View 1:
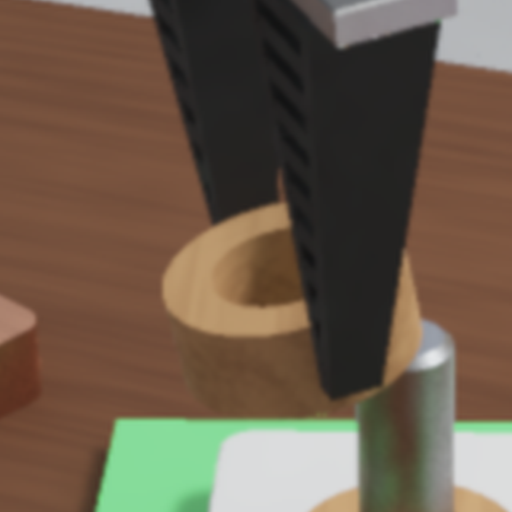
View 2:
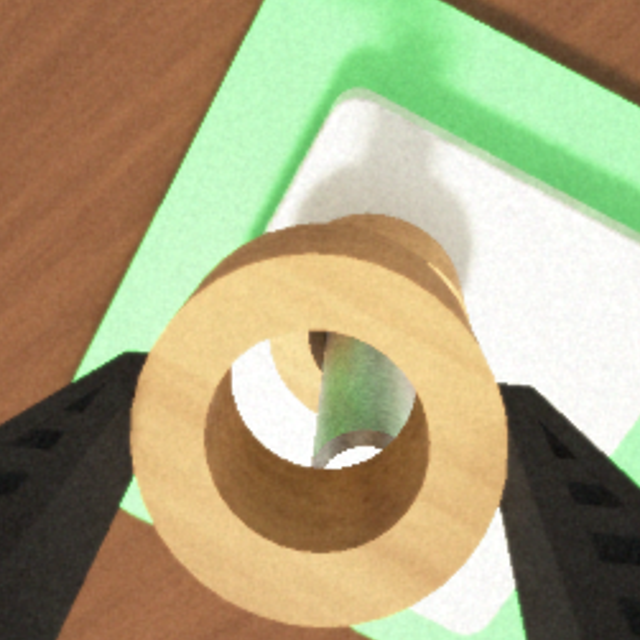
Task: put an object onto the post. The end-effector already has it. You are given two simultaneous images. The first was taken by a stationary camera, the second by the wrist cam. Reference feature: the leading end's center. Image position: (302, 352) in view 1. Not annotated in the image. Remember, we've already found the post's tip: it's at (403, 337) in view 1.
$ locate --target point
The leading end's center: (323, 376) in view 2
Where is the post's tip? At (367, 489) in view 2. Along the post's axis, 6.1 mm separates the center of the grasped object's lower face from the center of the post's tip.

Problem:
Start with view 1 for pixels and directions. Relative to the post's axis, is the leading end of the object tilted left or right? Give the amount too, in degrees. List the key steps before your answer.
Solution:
Leading end at (302, 352)
10 mm back along its center line: (291, 303)
If it were straight, that would be at (300, 301)
The difference has a component of 9.7 px left
At about 5.97 px/mm, that's 9.7 / 5.97 = 1.6 mm
Its back end leans asin(1.6 / 10) = 9° that way, so its leading end points right
So: 9° right
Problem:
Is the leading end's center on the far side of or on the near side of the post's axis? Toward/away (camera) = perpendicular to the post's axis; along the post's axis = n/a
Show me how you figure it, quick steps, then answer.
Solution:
View 1: leading end at (302, 352), post at (403, 337)
View 2: leading end at (323, 376), post at (367, 489)
Let g be the gap along the axis, d the offset away from view 1's camera, and s the offset to the right in view 1
s ≈ -17.3 mm
In view 1 it looks -2.1 mm out along the axis: 0.86 g + 0.5 d + 0.01 s = -2.1
In view 2 it looks -6.0 mm across the axis (right is positive): 0.91 d - 0.41 s = -6.0
Solving: g = 6.1 mm, d = -14.4 mm
So: near side
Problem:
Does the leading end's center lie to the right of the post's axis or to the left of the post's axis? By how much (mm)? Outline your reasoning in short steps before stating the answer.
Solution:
Leading end at (302, 352), post at (403, 337)
Gap along the axis ≈ 6.1 mm
Pushed straight on, it lands at (303, 382)
Its miss has a component of 101.3 px left
Scale that way ≈ 5.85 px/mm
Offset = 101.3 / 5.85 = 17.3 mm
So: 17.3 mm left
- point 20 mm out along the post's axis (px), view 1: (402, 237)
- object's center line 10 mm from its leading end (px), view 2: (319, 410)
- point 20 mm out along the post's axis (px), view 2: (366, 609)
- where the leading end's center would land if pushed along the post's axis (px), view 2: (326, 352)
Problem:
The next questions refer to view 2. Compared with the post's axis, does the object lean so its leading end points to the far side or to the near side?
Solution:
far side
